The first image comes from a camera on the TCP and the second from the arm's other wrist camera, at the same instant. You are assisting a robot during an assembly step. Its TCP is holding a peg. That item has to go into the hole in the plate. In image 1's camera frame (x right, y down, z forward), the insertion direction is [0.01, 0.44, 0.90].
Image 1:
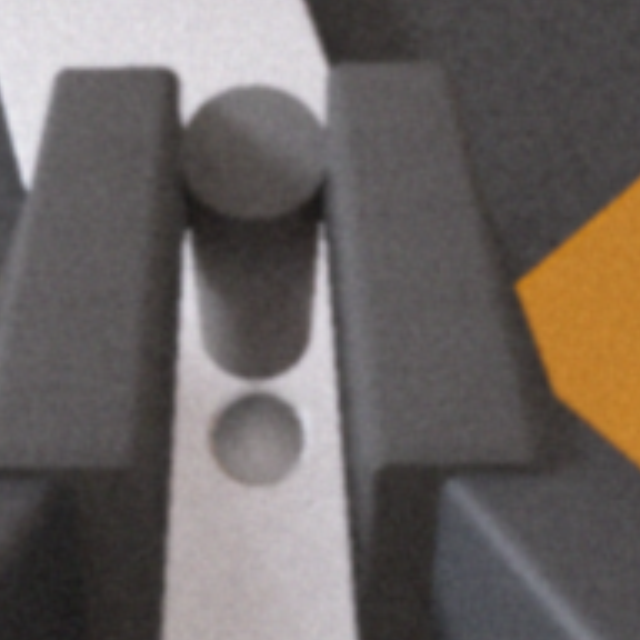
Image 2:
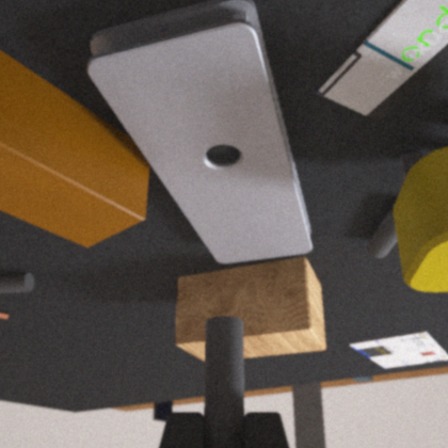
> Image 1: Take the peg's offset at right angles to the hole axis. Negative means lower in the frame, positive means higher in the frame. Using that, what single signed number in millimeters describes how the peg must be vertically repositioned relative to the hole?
+5.6 mm
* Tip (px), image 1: x=255, y=327
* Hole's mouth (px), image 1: x=259, y=434
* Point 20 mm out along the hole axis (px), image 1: x=259, y=382
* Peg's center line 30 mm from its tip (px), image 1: x=254, y=170
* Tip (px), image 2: x=224, y=322
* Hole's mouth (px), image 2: x=223, y=158
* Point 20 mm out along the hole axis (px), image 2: x=223, y=216
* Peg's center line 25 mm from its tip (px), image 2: x=224, y=428
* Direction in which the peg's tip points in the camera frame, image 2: [0.00, -0.92, 0.39]
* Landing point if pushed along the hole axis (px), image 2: x=224, y=145
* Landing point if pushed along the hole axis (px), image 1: x=257, y=483
